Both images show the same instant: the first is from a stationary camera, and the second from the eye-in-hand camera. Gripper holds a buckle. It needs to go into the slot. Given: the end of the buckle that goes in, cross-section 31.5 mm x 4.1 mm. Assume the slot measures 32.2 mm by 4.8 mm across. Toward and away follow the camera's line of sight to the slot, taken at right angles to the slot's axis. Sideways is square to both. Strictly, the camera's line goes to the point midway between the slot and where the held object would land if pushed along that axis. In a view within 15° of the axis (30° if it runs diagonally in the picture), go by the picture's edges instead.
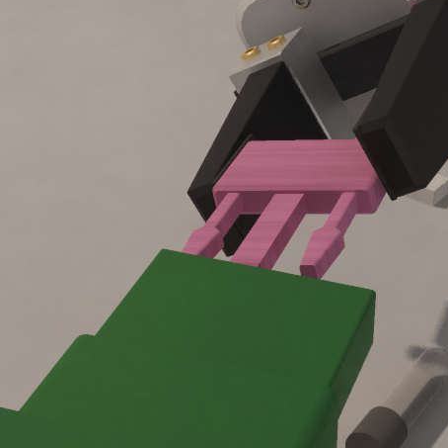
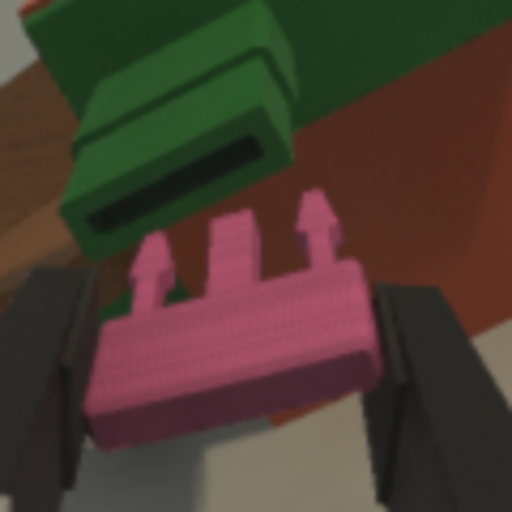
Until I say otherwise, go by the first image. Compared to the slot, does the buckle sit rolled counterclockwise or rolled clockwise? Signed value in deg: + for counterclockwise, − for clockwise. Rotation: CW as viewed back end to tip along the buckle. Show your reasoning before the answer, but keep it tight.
Across its tip, its midline runs from (176, 272) to (316, 274)
Matched to the slot, that would run from (174, 259) to (317, 287)
So it's rolled about 12° clockwise
Answer: -12

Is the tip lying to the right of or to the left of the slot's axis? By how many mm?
5.4 mm left

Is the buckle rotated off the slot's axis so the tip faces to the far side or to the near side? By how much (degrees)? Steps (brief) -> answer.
Tip at (245, 273)
50 mm back along its center line: (324, 152)
If it were straight, that would be at (324, 151)
The difference has a component of 1.1 px to the far side
At about 3.82 px/mm, that's 1.1 / 3.82 = 0.3 mm
Its back end leans asin(0.3 / 50) = 0° that way
Answer: 0 degrees

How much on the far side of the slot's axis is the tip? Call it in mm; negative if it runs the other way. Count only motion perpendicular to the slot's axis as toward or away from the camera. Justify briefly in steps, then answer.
The first image: tip at (245, 273), slot at (266, 296)
The second image: tip at (235, 224), slot at (173, 187)
Let g be the gap along the axis, d the offset away from the first image's camera, and s the offset to the right in the first image
s ≈ -5.4 mm
In the first image it looks 1.7 mm out along the axis: 0.64 g - 0.77 d - 0.01 s = 1.7
In the second image it looks 10.4 mm across the axis (right is positive): 0.9 d - 0.44 s = 10.4
Solving: g = 13.3 mm, d = 8.9 mm
Answer: 8.9

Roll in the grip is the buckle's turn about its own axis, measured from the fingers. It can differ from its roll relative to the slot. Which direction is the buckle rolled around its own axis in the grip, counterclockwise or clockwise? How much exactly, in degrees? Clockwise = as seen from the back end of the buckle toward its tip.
20 degrees counterclockwise

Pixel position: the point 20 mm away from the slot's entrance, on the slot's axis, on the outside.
(301, 238)

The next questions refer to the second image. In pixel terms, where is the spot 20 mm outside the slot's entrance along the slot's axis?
(165, 237)

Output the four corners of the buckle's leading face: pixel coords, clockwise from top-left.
(144, 236), (321, 187), (328, 211), (152, 258)

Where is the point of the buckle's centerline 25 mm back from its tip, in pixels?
(233, 300)

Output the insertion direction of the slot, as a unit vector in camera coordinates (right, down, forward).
[0.07, -0.26, 0.96]

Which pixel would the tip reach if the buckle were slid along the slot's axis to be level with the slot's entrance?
(236, 191)

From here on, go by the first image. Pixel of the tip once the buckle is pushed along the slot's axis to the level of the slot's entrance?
(219, 313)
